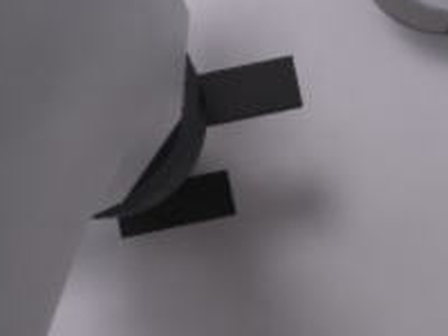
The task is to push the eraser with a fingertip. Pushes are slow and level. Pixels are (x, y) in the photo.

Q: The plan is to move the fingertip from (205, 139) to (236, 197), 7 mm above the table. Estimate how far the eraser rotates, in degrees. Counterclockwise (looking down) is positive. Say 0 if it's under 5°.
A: -37
